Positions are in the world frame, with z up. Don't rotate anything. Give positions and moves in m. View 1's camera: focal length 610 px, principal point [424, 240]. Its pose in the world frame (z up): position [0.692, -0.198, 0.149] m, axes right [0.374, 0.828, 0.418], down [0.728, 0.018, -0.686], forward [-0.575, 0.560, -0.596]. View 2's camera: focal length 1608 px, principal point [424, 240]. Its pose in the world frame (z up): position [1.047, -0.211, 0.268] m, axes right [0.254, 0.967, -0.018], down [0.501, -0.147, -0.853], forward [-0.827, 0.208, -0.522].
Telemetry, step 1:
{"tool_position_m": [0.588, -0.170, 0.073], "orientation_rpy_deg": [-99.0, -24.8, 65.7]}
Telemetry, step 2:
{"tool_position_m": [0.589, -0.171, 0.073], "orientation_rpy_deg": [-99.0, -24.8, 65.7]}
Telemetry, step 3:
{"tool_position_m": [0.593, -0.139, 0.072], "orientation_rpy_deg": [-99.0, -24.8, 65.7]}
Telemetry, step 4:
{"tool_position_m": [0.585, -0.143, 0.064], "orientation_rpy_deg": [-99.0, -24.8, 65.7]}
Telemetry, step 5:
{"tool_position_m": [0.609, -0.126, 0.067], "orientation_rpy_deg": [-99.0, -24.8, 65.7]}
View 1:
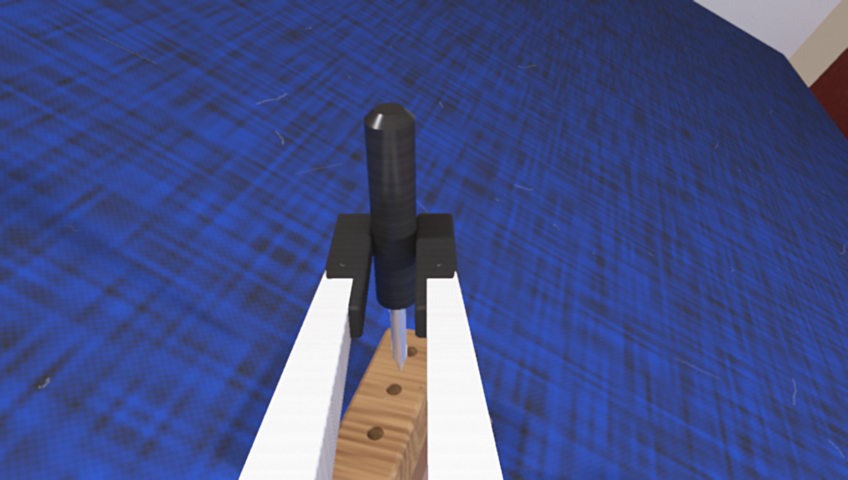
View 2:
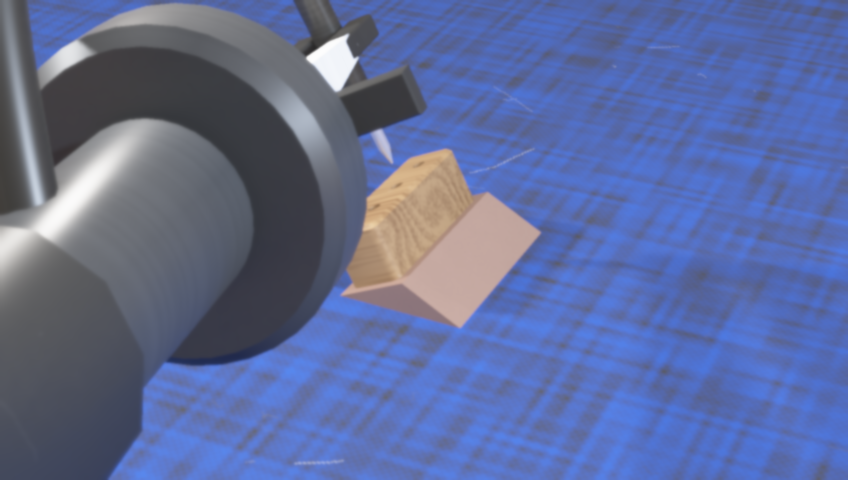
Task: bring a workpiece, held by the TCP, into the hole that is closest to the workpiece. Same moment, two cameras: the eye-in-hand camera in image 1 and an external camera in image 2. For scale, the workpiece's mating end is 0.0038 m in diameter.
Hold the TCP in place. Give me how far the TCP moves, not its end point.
[0.000, 0.000, 0.000]
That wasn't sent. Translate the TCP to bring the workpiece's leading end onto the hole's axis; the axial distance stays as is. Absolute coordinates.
[0.608, -0.127, 0.066]
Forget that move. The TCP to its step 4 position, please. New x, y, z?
[0.585, -0.143, 0.064]
